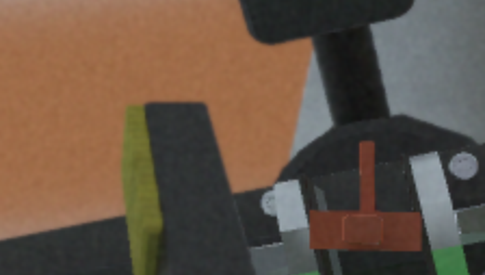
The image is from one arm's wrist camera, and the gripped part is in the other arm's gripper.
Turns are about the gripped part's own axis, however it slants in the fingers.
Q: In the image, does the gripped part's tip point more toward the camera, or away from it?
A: Toward
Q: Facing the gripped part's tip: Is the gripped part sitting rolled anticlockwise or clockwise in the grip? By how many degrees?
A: 12.0° clockwise
